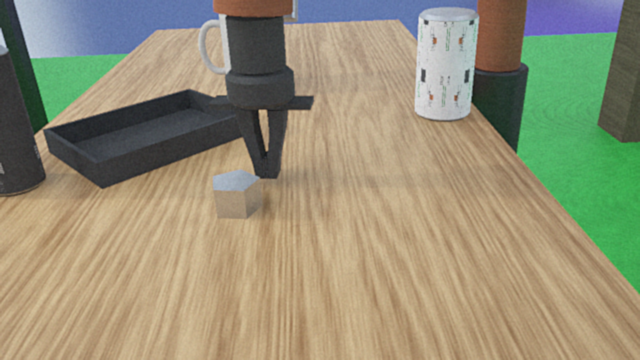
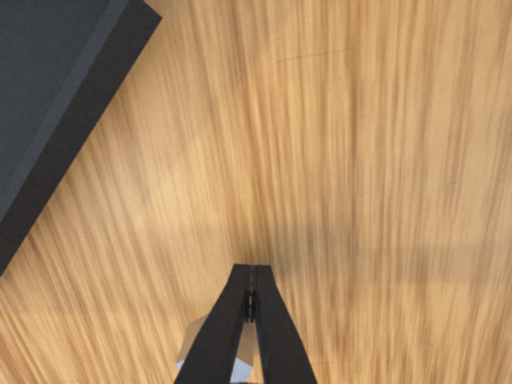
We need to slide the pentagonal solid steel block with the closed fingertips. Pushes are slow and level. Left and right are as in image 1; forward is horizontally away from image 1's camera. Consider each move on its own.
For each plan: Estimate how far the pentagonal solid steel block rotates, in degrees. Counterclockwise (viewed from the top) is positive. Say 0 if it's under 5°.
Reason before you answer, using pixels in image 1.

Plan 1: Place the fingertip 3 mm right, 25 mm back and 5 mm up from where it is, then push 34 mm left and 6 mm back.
Center of mass: (235, 194)
Path: (269, 181) to (230, 186)
Looking along the push, its line passes 16 mm right of the center of mass.
Pushing on the right turns it counterclockwise.
Answer: 36

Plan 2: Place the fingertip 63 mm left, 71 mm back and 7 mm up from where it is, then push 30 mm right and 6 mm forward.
Center of mass: (235, 194)
Path: (184, 207) to (222, 202)
Looking along the push, its line passes 16 mm right of the center of mass.
Pushing on the right turns it counterclockwise.
Answer: 31

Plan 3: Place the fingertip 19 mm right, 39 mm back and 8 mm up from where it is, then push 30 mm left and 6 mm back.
Center of mass: (235, 194)
Path: (285, 184) to (249, 189)
The line of the push goes through the center of mass.
That leaves almost no lever to turn it.
Answer: 0

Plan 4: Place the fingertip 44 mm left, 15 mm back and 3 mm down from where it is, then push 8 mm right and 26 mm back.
Center of mass: (235, 194)
Path: (219, 186) to (224, 199)
Looking along the push, its line passes 9 mm right of the center of mass.
Pushing on the right turns it counterclockwise.
Answer: 10
